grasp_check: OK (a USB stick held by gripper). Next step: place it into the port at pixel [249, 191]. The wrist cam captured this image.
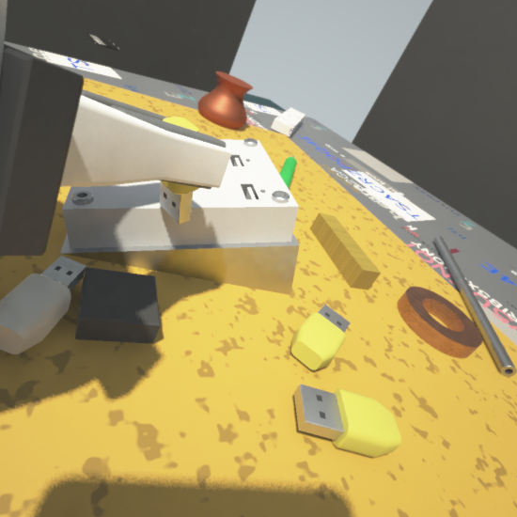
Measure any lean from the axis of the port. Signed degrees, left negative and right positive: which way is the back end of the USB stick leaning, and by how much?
+4°

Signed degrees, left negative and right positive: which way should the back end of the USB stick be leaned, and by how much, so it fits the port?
-4°

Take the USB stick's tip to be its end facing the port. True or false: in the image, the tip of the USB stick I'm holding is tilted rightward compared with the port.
False

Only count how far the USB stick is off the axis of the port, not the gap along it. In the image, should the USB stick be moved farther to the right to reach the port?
Yes

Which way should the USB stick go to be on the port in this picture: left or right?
right

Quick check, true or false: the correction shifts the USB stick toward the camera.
False

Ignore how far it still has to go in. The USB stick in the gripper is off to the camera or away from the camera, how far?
To the camera, 21.6 mm.

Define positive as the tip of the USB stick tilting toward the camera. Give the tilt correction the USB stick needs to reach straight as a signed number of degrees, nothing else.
4

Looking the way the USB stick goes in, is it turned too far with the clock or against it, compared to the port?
Against it
